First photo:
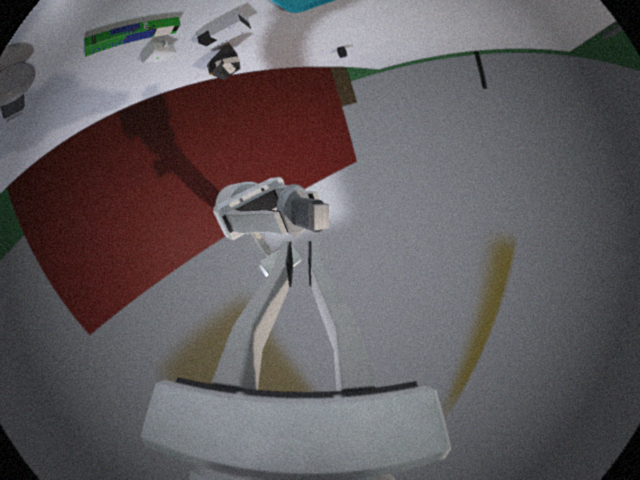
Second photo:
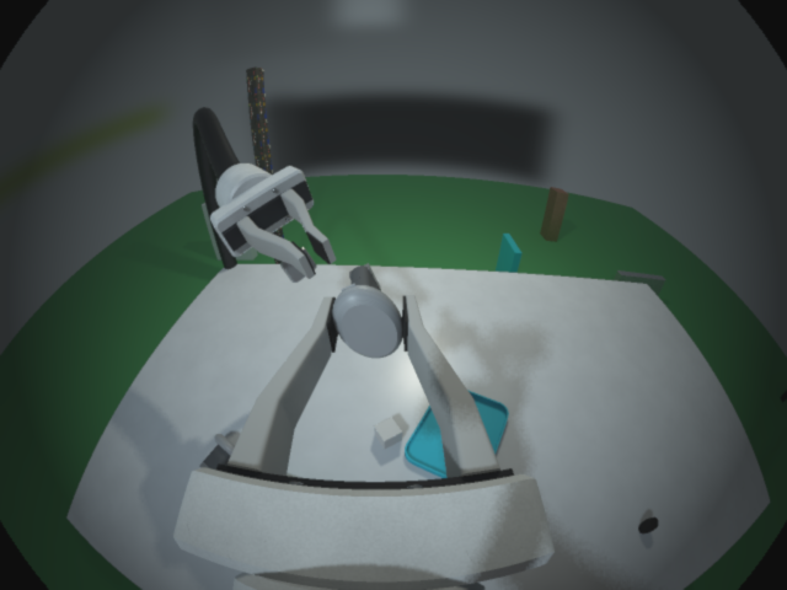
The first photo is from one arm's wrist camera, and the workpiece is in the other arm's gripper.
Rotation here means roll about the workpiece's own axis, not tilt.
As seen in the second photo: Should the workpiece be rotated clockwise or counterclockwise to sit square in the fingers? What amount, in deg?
21.3° clockwise

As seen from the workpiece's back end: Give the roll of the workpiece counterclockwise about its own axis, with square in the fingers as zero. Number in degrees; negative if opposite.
21.3

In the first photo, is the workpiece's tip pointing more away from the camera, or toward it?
Toward
